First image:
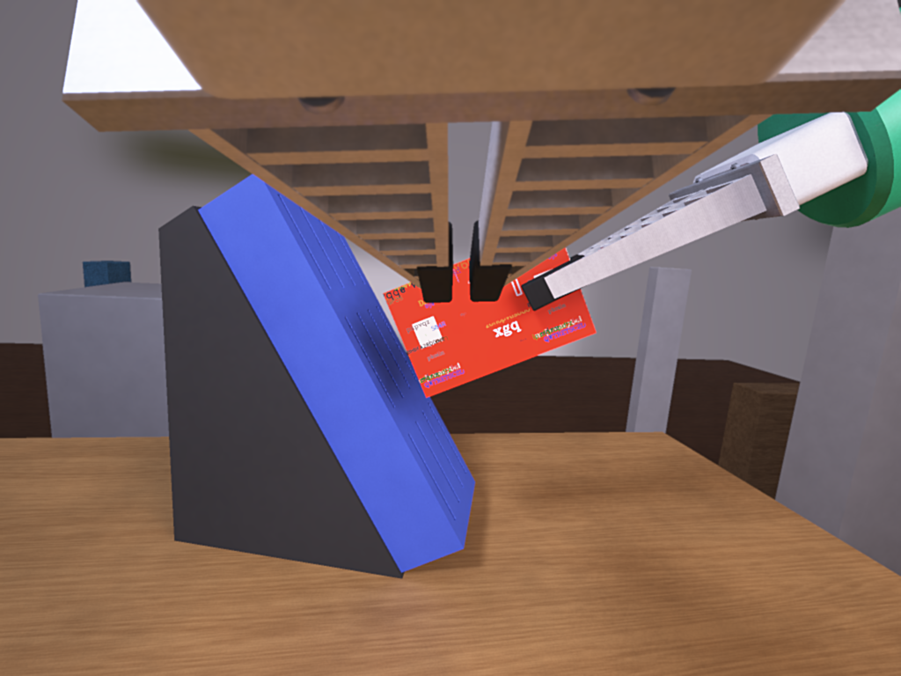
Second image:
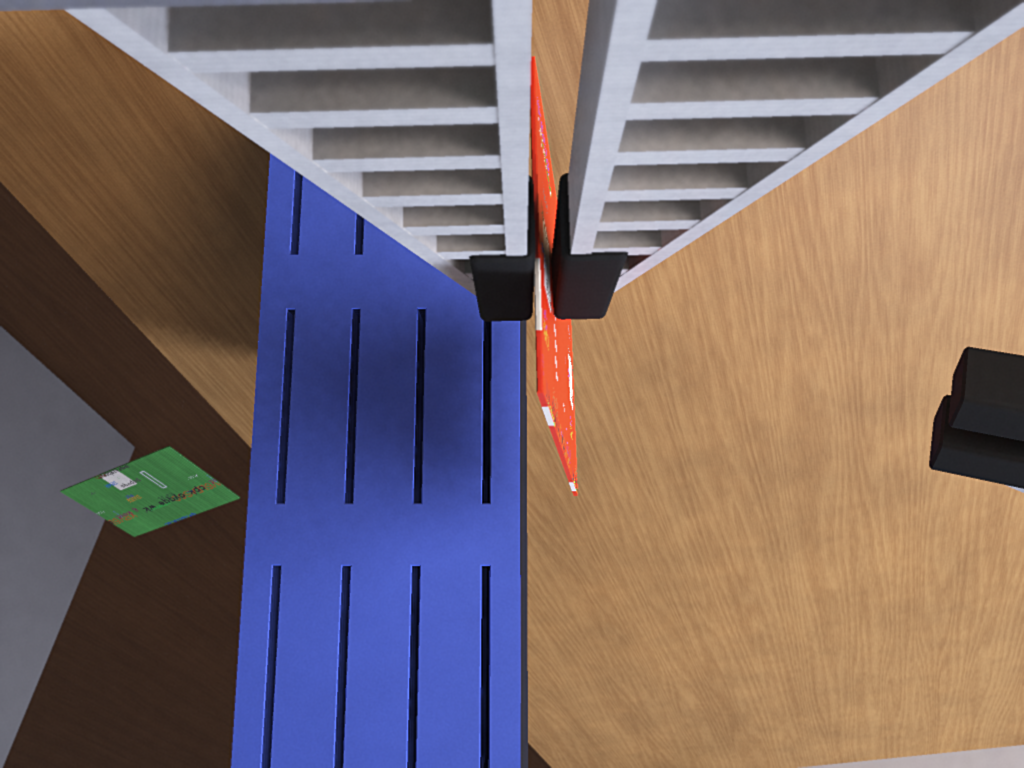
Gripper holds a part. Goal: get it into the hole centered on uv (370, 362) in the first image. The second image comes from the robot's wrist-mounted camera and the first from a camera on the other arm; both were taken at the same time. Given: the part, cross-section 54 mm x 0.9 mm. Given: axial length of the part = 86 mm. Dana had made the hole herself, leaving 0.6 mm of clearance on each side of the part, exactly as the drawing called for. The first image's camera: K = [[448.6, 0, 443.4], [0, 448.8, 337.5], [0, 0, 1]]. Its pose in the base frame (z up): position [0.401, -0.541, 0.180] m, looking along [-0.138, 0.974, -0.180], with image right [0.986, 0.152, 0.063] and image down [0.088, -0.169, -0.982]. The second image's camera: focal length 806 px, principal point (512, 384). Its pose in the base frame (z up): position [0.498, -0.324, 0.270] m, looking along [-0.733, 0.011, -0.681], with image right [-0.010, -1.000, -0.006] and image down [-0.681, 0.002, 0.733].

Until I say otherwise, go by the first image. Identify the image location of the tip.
(404, 346)

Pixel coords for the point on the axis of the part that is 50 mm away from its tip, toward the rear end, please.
(503, 307)

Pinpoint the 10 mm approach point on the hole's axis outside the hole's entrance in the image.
(385, 354)

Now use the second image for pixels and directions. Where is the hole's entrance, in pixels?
(486, 403)

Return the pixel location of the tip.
(571, 386)

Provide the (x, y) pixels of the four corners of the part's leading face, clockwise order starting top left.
(566, 290), (569, 289), (577, 490), (573, 490)

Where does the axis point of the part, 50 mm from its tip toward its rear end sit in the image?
(555, 308)

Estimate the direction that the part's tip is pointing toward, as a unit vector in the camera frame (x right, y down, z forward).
[0.13, 0.29, 0.95]

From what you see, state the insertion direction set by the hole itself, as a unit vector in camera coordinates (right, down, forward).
[0.01, 0.20, 0.98]

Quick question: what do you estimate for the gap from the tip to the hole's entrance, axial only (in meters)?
0.0283 m

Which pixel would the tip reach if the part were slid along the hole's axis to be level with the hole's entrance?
(565, 405)

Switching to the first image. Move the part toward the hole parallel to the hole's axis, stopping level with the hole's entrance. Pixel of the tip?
(355, 371)

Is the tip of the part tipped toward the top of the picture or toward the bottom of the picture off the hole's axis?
Up

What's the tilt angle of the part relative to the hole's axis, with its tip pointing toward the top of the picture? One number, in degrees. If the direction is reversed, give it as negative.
5

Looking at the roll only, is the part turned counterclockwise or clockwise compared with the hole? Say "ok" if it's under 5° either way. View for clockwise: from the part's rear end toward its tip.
ok

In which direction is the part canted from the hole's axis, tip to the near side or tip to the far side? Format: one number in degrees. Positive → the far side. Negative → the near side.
-7

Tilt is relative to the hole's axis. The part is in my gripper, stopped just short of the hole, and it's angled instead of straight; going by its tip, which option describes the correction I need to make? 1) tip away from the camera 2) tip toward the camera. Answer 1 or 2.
1

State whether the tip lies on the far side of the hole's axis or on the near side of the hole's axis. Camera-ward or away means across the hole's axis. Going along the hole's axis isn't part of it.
Near side

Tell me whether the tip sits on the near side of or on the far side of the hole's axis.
Near side

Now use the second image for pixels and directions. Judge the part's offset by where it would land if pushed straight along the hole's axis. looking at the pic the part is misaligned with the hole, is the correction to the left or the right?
to the left
